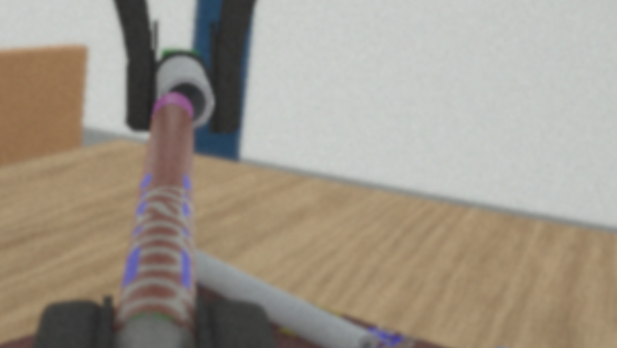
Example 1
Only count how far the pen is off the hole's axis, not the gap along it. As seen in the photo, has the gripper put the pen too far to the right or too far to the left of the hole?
It has put it too far to the left.

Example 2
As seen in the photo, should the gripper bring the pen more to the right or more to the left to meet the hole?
It should bring it more to the right.

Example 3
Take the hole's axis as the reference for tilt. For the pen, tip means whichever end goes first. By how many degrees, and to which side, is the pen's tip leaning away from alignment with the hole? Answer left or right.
2.2 degrees, right

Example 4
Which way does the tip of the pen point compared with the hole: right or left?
Right

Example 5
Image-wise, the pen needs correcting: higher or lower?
Higher

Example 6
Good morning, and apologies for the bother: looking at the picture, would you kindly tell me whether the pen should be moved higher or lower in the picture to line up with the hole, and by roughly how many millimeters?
Higher, by 1.5 mm

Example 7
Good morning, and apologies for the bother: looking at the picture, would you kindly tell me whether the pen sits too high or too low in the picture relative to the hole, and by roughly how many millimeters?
Too low, by 1.5 mm
